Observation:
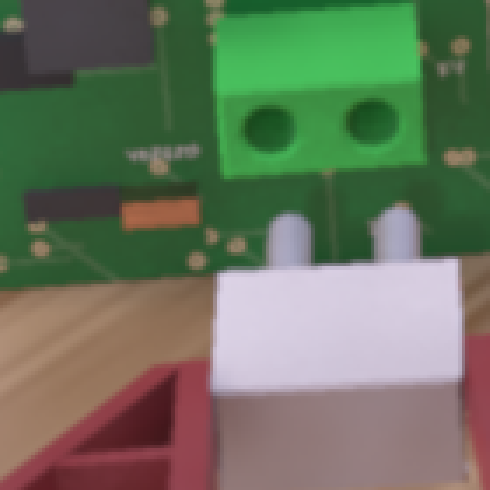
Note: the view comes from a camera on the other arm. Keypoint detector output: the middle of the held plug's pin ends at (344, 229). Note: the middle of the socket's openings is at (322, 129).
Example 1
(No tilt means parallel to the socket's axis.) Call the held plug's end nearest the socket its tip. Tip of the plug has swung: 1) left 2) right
2

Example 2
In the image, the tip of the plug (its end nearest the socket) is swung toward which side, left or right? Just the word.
right
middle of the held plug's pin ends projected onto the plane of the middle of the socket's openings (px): (338, 127)
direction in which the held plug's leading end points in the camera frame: [-0.09, -0.49, 0.86]
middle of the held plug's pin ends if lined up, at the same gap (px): (327, 230)

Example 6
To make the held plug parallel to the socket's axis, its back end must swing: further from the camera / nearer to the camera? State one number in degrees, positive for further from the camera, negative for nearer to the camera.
-2

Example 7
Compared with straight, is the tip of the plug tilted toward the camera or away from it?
The tip is tilted 2° toward the camera.

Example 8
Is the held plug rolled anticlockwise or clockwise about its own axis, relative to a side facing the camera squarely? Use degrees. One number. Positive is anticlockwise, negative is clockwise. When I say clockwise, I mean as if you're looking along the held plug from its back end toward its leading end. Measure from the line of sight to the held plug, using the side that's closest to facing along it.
4
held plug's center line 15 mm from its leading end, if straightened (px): (350, 333)
